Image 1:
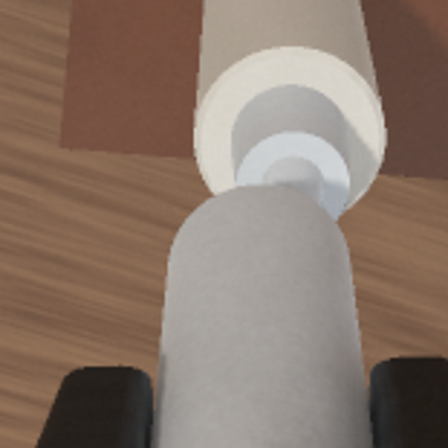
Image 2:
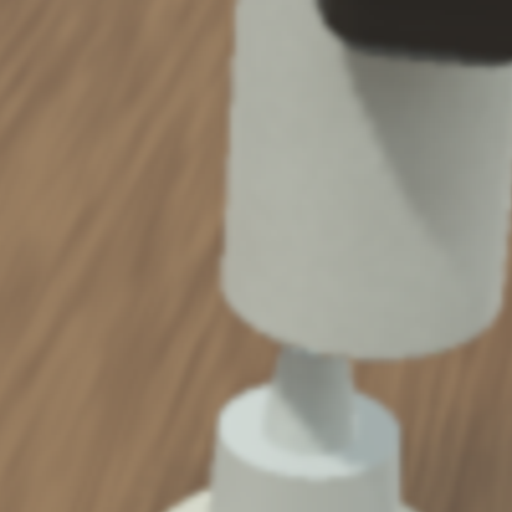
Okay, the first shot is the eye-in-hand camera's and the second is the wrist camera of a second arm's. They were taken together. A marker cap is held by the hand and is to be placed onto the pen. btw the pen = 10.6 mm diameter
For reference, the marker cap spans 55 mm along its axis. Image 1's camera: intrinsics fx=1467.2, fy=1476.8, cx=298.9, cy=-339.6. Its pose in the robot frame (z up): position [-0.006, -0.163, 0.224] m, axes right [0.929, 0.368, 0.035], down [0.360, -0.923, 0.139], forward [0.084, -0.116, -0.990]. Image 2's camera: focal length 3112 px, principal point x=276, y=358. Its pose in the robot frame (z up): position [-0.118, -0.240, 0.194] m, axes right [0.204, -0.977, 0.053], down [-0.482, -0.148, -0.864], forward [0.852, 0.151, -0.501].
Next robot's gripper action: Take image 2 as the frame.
Shift the marker cap 2.2 mm to the left and 2.5 mm further from the camera. Then push it straight on.
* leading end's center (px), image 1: x=259, y=268
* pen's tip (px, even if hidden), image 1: x=295, y=219
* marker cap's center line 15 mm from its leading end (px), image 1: x=261, y=392
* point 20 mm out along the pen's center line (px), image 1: x=304, y=375
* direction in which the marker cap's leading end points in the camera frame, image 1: [-0.04, -0.14, 0.99]
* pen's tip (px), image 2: x=315, y=341
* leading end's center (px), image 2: x=361, y=293
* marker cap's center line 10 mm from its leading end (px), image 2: x=375, y=113
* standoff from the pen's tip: 4.4 mm
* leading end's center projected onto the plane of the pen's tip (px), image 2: x=355, y=368
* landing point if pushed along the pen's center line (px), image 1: x=258, y=238
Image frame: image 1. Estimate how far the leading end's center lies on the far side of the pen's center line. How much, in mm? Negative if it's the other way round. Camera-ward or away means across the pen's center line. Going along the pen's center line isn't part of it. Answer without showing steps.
1.5
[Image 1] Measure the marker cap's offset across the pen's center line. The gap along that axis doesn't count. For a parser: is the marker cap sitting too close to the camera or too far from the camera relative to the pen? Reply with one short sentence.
It is too far from the camera.
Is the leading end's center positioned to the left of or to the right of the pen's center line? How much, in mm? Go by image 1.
left, 2.9 mm
